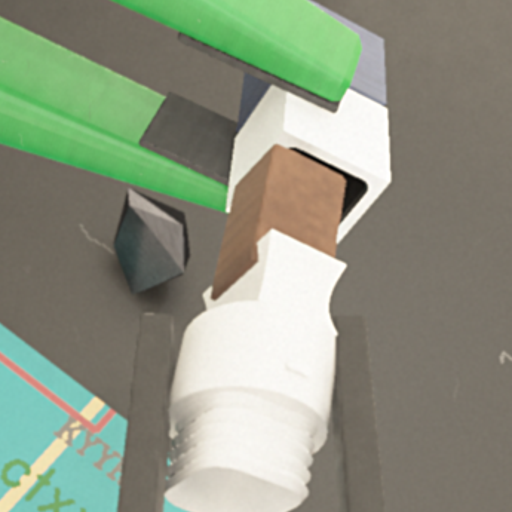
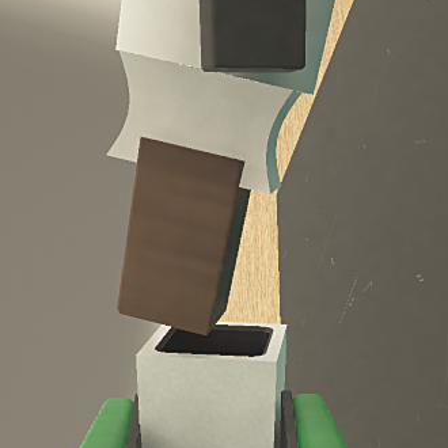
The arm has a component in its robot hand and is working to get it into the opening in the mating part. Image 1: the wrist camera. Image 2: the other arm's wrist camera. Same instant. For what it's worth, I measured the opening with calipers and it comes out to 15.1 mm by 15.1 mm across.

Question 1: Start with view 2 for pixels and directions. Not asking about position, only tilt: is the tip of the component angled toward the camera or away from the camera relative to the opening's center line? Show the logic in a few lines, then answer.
If it were straight, the component would be seen about 76° from end-on
It's seen about 74° from end-on
Its rear end leans 76 - 74 = 2° toward the camera, so its tip points away from the camera
=> away
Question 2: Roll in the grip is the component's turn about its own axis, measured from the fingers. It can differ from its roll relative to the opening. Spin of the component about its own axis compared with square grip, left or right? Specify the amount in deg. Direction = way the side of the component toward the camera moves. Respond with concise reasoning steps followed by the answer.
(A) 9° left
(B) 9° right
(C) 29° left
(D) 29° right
Across its tip, its midline runs from (131, 302) to (215, 324)
Square in the fingers, that would run from (130, 309) to (214, 317)
So it's rolled about 29° left
=> C
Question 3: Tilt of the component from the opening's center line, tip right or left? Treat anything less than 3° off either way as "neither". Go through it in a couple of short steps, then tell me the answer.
Tip at (173, 313)
20 mm back along its center line: (198, 166)
If it were straight, that would be at (169, 163)
The difference has a component of 29.7 px right
At about 7.63 px/mm, that's 29.7 / 7.63 = 3.9 mm
Its rear end leans asin(3.9 / 20) = 11° that way, so its tip points left
=> left
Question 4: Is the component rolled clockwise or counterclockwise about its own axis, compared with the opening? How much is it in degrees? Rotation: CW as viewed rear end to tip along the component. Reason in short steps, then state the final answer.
Across its tip, its midline runs from (131, 302) to (215, 324)
Matched to the opening, that would run from (130, 303) to (215, 323)
So it's rolled about 2° clockwise
=> clockwise, 2°
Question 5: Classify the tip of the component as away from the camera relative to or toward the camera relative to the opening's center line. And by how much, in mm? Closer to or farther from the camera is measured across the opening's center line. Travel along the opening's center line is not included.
toward, 4.9 mm
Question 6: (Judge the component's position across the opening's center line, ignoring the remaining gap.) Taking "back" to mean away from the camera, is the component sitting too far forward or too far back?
too far forward
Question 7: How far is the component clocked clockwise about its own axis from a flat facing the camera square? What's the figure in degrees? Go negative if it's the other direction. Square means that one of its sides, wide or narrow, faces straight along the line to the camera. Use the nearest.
+11
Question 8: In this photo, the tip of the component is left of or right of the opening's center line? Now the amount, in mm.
left, 6.3 mm
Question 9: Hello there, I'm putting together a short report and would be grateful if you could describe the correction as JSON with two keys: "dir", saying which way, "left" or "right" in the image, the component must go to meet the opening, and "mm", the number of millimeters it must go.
{"dir": "right", "mm": 6.3}
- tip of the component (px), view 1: (289, 180)
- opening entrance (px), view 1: (306, 196)
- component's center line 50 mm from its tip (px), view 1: (236, 471)
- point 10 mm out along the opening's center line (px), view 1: (304, 237)
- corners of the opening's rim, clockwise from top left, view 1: (289, 147), (369, 185), (321, 242), (245, 207)
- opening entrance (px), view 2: (216, 338)
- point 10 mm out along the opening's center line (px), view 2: (216, 272)
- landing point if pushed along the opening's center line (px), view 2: (174, 348)
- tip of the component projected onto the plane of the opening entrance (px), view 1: (291, 160)
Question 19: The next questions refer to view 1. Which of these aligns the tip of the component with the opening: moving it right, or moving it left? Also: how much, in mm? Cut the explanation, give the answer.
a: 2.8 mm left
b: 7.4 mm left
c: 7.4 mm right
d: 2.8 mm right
d
